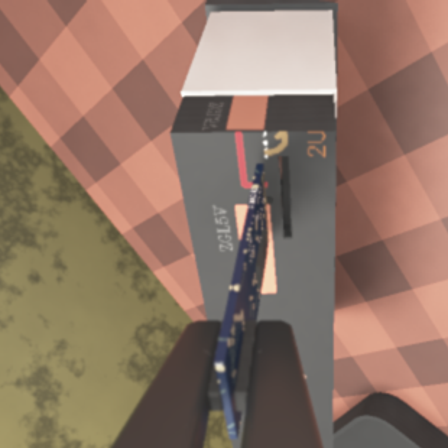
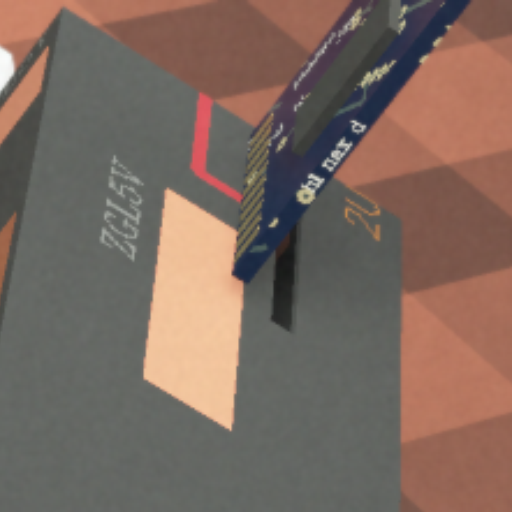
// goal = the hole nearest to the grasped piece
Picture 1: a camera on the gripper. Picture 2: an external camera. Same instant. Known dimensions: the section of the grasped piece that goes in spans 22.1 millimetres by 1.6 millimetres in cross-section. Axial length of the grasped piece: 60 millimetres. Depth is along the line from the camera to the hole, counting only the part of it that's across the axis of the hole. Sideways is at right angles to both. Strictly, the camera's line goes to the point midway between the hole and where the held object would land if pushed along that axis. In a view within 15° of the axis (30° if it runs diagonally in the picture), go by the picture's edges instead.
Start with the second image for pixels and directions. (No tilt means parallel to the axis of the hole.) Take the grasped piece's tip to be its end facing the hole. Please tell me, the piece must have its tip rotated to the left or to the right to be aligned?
To the left.
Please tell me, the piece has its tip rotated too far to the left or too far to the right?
Too far to the right.
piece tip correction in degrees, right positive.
-2
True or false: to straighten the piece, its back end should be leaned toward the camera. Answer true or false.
false
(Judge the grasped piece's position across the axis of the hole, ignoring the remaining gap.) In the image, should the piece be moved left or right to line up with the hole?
Right
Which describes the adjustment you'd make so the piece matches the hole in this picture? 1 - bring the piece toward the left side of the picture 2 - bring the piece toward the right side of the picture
2
